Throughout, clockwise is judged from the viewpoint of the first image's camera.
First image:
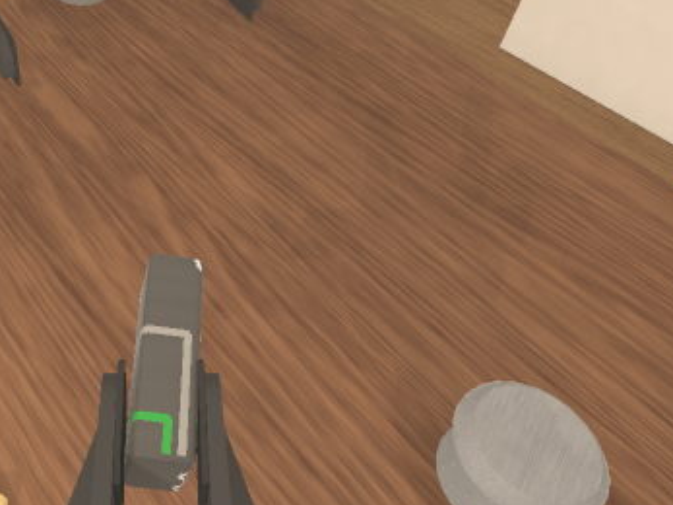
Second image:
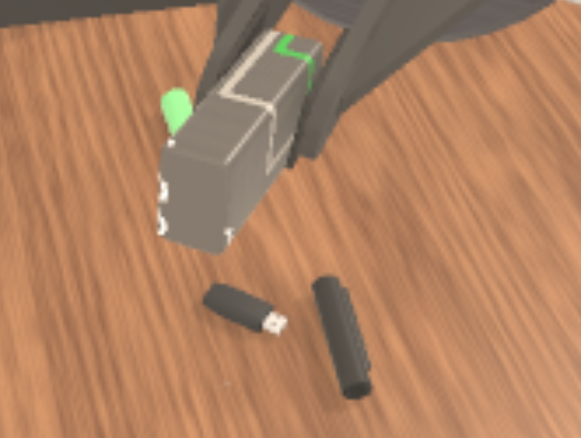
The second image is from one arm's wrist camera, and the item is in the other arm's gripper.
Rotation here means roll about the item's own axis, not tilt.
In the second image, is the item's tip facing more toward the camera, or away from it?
Toward
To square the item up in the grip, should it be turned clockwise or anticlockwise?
Anticlockwise
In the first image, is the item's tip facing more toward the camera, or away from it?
Away
